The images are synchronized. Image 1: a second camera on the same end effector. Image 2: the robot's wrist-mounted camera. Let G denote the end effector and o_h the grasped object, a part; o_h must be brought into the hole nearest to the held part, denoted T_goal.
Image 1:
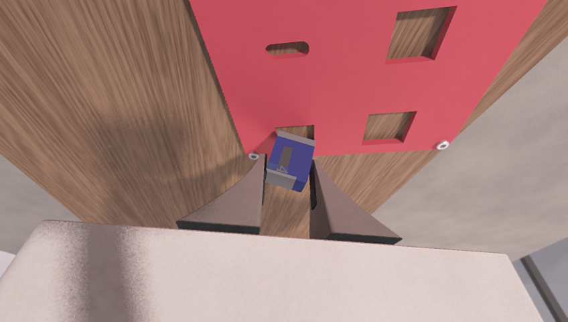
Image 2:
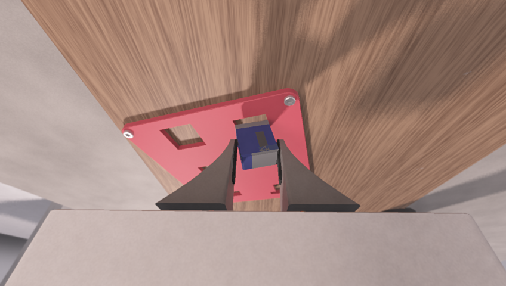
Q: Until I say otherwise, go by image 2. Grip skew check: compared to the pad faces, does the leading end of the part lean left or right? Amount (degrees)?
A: Left, 12°

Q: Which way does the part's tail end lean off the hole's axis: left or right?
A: Right

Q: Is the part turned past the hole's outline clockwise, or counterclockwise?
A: clockwise

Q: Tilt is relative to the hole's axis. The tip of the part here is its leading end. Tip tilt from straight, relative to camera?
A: 6° away from the camera.

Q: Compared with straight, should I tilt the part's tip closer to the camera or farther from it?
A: Closer to the camera.

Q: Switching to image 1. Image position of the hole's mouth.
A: (295, 135)

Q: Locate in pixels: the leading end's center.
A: (295, 141)

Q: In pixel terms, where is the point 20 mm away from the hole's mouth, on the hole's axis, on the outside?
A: (295, 163)

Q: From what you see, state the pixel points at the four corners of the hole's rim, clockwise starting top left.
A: (274, 127), (314, 124), (314, 142), (277, 145)

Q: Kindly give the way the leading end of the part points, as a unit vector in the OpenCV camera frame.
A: [0.24, -0.80, 0.54]

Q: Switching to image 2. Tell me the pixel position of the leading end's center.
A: (251, 129)

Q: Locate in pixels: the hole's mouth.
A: (251, 125)

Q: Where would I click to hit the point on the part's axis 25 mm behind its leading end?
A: (259, 159)

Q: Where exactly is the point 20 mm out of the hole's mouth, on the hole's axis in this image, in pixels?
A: (251, 149)

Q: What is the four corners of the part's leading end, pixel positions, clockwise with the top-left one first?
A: (236, 124), (265, 120), (265, 133), (237, 137)

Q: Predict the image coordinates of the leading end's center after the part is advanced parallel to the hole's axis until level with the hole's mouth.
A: (251, 124)

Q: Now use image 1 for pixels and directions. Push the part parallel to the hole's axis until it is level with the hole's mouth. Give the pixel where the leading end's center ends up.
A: (295, 136)

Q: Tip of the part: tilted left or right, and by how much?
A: Right by 13°

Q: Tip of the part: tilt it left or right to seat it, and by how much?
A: Left by 13°
